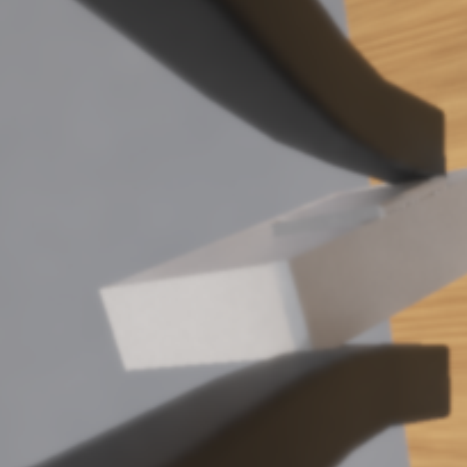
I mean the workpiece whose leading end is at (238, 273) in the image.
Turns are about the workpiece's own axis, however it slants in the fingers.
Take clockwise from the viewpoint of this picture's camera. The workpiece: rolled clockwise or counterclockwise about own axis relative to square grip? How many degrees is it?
19.2 degrees counterclockwise
